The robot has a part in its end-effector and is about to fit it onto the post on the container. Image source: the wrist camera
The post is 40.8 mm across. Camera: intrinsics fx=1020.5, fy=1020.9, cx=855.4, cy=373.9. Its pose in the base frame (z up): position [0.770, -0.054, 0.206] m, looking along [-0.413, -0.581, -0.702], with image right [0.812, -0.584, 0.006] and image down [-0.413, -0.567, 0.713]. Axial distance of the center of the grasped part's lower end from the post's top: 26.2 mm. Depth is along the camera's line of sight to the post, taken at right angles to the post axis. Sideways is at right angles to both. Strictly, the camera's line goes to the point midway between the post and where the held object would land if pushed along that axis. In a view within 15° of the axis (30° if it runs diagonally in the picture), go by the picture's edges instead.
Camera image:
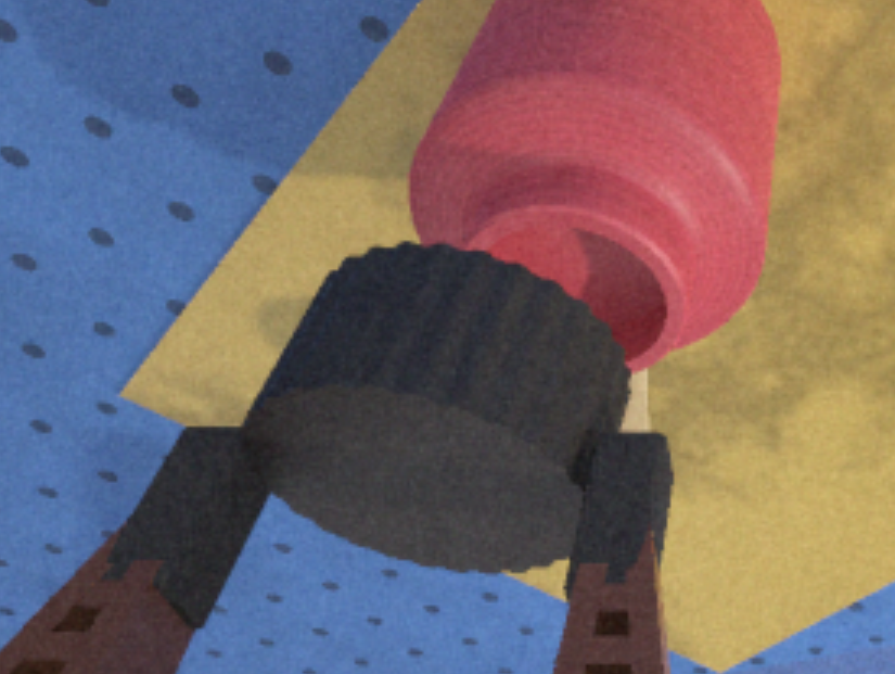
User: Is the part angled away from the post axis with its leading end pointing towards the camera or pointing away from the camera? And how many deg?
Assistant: 7° towards

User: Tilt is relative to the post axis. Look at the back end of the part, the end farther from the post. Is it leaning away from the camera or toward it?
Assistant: Away

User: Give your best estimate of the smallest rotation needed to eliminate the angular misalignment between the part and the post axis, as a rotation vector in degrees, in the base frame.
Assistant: [-1, 7, 0]

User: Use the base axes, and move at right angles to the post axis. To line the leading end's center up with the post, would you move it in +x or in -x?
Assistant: -x

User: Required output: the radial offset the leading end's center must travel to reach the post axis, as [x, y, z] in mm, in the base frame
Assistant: [-2.4, -14.1, 0.0]

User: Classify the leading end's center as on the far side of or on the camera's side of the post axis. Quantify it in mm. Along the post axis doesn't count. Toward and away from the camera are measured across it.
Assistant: 9 mm to the camera's side
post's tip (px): (571, 302)
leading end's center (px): (478, 354)
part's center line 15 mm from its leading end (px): (444, 435)
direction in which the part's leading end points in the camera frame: [0.09, -0.77, 0.63]
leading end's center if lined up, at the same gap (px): (540, 411)
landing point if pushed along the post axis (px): (518, 244)
